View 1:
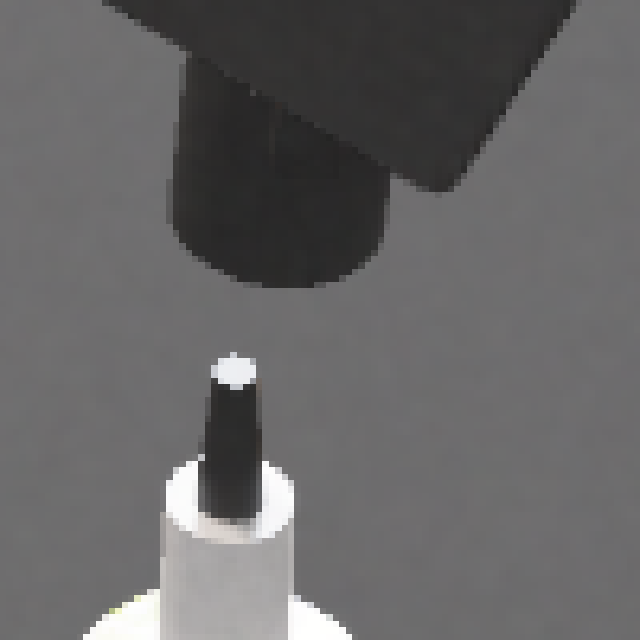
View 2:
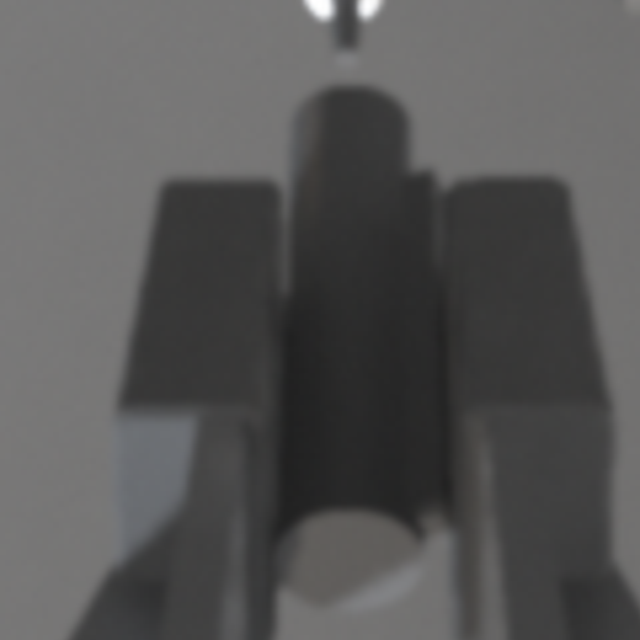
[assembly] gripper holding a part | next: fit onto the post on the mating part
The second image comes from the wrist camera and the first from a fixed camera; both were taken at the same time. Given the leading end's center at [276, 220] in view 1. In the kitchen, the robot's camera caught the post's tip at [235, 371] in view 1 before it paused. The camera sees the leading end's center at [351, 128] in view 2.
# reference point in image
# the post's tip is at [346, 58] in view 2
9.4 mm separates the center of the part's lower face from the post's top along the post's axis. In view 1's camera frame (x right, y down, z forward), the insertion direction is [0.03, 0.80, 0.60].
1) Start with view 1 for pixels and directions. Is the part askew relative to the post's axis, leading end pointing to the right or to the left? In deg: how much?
Left, 3°
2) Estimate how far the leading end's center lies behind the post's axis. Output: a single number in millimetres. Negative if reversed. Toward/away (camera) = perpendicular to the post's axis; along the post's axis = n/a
-0.6
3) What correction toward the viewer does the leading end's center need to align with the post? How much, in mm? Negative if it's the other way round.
-0.6
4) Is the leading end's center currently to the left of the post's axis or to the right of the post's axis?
Right
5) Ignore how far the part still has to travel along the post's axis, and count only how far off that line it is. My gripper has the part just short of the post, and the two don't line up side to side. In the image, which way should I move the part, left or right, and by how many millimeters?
Left, 1.4 mm
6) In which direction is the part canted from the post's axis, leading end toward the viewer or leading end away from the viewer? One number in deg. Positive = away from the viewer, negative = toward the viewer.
-1
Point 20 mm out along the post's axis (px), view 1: [250, 21]
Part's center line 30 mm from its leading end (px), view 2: [349, 438]
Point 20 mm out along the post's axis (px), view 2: [353, 248]
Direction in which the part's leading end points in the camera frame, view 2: [-0.02, -0.52, 0.85]
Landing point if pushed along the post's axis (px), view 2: [347, 43]
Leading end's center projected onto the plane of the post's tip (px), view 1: [268, 381]
